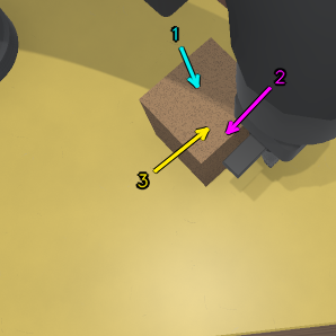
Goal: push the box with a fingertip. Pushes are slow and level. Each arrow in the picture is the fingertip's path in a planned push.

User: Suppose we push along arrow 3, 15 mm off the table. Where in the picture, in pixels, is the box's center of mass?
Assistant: [208, 118]

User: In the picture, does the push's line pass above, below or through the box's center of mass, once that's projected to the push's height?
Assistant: Through it

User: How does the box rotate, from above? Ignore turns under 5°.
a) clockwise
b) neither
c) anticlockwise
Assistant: b
